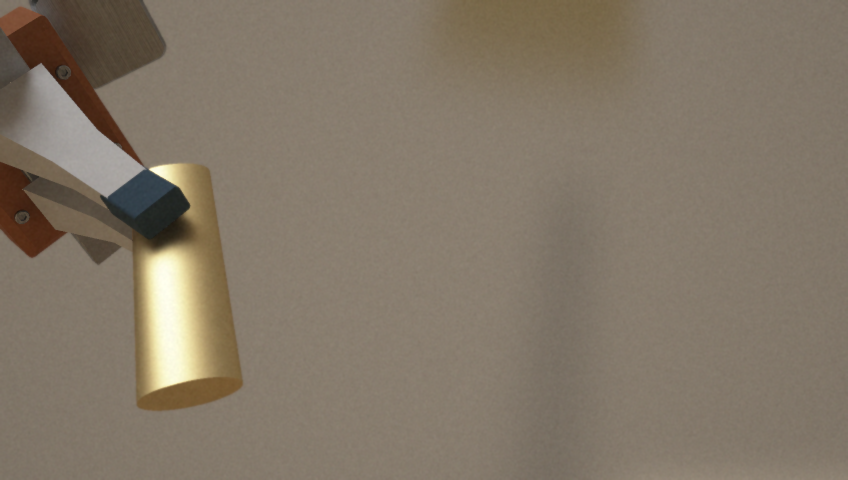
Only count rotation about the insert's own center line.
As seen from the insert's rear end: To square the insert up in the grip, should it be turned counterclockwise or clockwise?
Clockwise

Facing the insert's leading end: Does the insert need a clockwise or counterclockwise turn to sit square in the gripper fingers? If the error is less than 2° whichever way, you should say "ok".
Counterclockwise

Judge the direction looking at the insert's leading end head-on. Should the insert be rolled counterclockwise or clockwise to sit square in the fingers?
Counterclockwise
